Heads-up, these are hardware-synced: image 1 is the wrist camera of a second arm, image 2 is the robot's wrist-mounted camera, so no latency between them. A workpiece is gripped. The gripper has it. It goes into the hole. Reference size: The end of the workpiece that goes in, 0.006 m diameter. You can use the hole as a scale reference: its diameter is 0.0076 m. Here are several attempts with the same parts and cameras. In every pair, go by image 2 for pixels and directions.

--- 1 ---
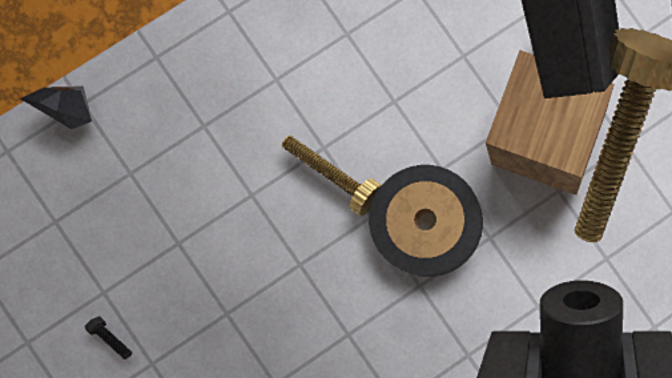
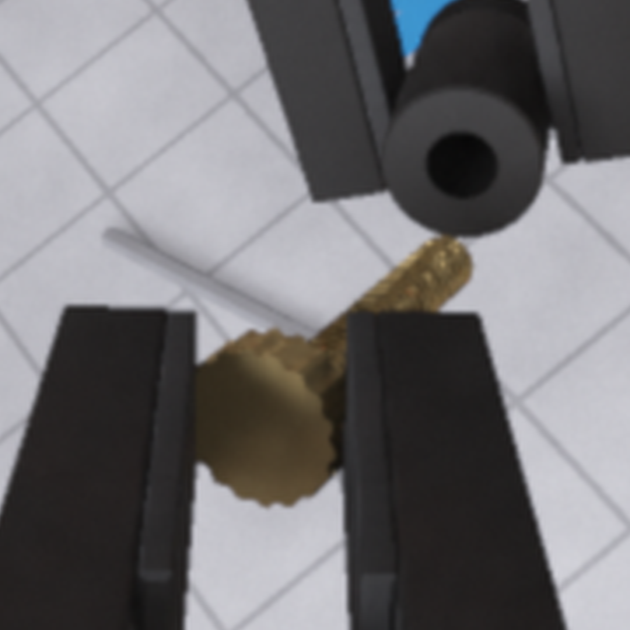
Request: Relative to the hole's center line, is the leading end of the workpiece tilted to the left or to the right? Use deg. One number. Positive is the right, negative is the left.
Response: +17
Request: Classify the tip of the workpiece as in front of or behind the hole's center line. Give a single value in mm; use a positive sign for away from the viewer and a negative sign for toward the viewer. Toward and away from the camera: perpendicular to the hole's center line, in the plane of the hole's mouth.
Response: +5
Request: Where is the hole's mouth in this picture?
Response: [461, 165]
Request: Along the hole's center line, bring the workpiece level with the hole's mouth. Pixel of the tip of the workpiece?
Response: [459, 213]
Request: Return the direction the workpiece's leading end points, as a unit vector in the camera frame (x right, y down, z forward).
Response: [0.46, -0.35, 0.82]

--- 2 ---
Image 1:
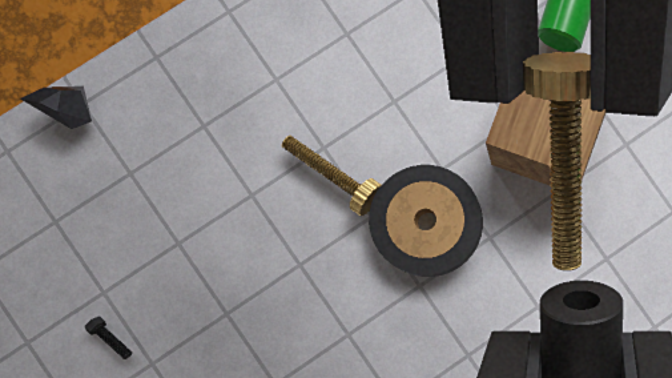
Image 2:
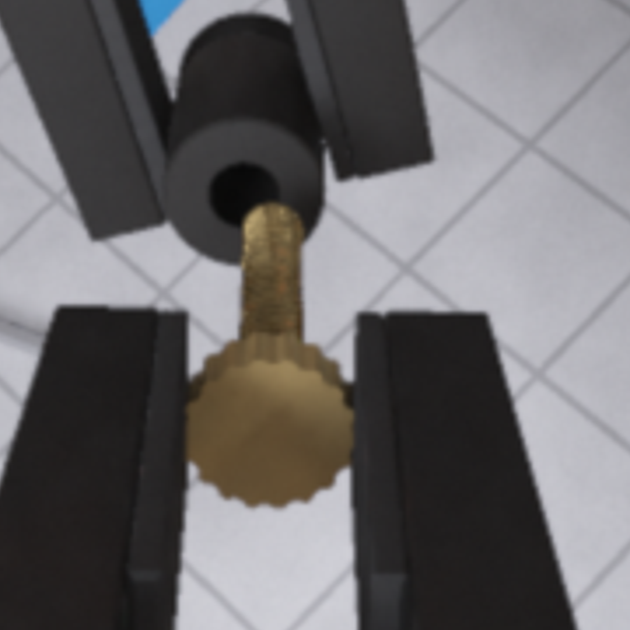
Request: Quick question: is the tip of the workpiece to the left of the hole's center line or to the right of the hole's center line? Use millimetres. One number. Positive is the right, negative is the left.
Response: +3
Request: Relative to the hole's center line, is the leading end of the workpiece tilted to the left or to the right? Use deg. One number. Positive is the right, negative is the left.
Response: 0
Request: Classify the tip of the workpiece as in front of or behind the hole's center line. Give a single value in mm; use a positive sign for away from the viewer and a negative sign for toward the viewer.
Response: 0
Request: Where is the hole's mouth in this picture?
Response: [244, 195]
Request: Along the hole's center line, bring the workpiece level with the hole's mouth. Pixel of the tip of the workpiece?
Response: [273, 197]
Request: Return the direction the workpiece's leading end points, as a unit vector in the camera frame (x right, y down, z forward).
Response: [-0.01, -0.44, 0.90]

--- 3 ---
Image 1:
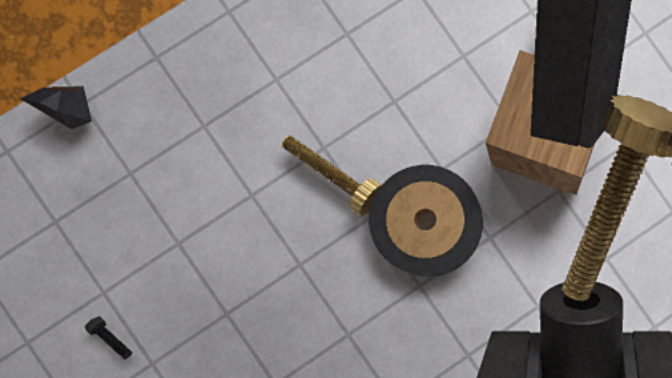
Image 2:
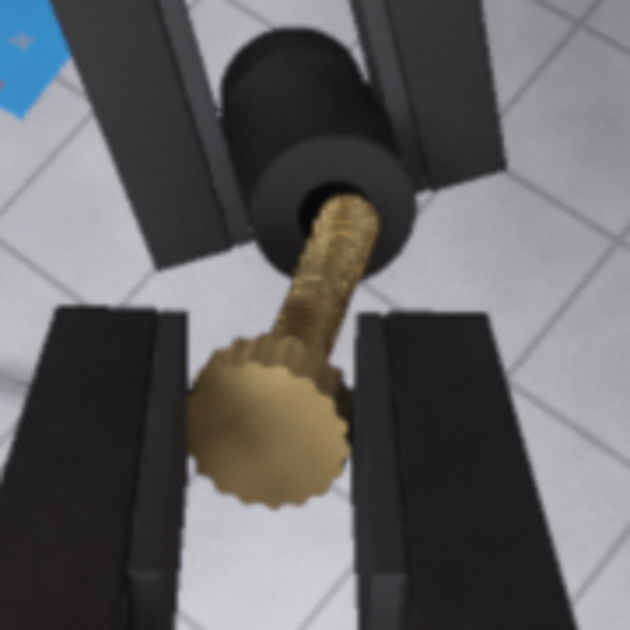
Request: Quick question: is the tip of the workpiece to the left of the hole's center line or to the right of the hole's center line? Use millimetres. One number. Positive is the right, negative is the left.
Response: +1
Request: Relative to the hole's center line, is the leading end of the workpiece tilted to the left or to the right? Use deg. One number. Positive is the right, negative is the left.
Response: +19
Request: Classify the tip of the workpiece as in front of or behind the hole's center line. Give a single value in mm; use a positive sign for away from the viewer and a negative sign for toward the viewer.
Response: 0
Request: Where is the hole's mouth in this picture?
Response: [334, 214]
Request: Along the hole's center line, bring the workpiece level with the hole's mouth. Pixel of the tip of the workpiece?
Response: [347, 214]
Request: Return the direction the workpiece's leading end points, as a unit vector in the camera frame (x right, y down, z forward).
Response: [0.20, -0.47, 0.86]
